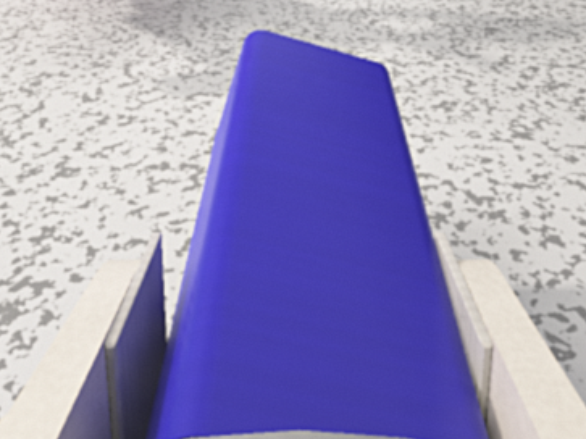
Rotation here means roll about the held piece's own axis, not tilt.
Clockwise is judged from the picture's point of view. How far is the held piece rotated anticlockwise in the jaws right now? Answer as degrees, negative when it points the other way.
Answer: -17
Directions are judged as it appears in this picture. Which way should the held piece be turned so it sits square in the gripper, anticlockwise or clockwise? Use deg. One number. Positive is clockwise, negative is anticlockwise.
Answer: -17
